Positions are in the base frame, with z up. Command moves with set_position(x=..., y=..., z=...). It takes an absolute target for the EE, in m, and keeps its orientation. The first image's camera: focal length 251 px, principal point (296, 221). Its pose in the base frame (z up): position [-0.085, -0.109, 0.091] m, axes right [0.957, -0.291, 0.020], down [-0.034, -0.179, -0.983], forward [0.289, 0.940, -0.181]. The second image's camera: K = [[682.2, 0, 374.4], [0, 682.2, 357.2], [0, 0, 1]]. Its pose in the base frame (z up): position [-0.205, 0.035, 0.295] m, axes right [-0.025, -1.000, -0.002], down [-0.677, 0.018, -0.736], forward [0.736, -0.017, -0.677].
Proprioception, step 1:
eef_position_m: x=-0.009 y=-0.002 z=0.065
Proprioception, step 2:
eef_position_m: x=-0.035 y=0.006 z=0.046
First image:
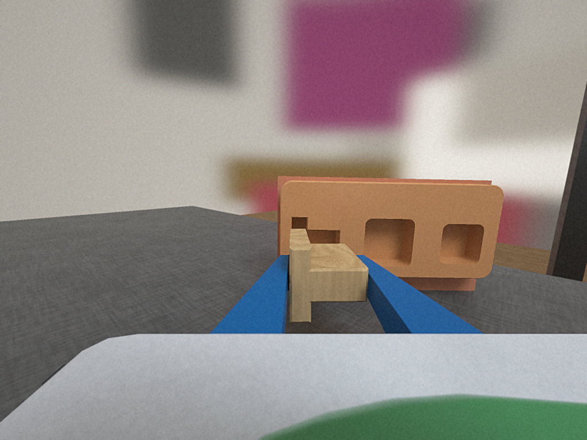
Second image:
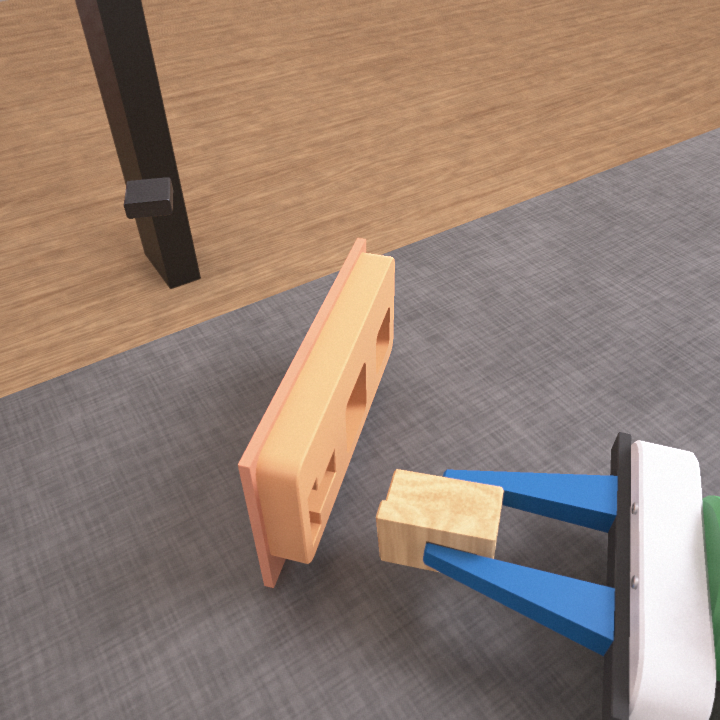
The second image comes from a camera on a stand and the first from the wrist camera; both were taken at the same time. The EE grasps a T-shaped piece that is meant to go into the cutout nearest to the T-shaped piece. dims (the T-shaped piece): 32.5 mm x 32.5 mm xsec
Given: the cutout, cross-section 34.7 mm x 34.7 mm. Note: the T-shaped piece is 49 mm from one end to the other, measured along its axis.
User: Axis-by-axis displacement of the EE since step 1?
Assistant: x=-0.026 y=0.008 z=-0.019
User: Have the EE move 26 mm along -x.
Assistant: set_position(x=-0.061, y=0.006, z=0.046)
